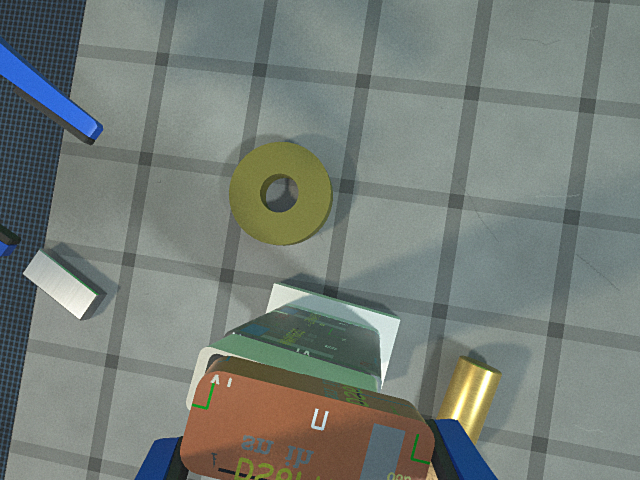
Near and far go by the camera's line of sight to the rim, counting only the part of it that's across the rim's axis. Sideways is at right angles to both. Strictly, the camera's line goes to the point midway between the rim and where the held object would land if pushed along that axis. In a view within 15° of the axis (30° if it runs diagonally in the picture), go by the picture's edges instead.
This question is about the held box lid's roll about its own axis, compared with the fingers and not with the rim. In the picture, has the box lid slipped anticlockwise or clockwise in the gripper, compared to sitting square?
clockwise

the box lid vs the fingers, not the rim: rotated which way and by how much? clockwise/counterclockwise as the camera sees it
clockwise, 18°

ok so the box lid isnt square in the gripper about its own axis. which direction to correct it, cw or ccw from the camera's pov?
ccw

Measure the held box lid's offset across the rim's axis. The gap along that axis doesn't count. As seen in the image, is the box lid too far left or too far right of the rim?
Too far right

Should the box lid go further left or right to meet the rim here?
left

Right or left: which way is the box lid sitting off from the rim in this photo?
right

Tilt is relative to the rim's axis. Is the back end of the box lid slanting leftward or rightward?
It slants rightward.
